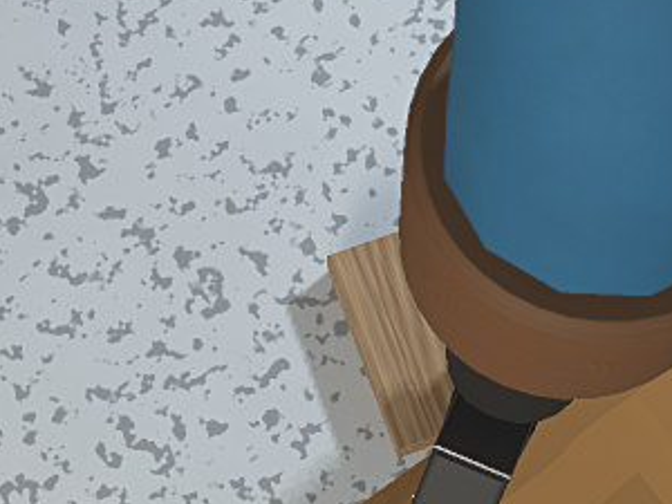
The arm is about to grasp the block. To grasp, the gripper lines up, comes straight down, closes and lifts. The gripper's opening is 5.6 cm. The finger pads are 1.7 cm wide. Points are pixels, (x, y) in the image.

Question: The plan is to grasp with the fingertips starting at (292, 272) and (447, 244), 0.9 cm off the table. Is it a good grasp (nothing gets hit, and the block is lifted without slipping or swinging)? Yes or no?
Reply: Yes
